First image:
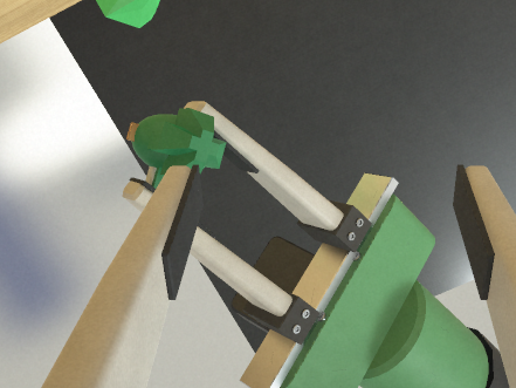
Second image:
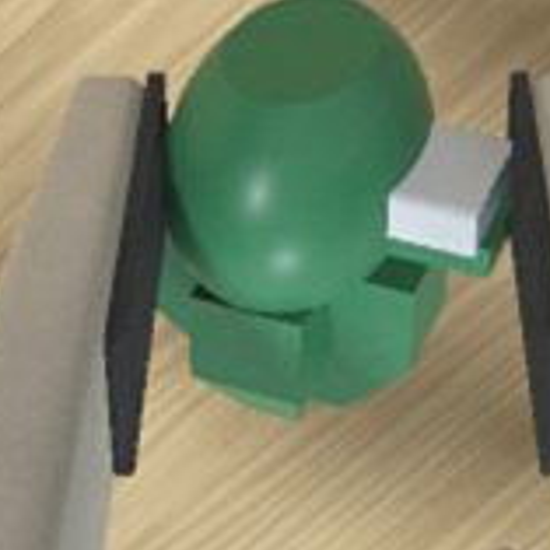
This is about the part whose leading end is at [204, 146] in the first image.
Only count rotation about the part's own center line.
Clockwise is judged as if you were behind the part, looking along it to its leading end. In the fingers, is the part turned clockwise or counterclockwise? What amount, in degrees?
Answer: clockwise, 21 deg
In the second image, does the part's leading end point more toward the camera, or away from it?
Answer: away
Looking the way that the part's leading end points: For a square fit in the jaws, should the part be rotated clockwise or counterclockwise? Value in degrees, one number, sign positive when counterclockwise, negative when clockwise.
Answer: +21
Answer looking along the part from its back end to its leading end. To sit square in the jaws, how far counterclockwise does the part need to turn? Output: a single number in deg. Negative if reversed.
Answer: +21
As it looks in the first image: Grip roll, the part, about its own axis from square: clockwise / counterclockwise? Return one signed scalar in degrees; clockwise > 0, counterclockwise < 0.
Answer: -21
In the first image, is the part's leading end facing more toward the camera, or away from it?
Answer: toward
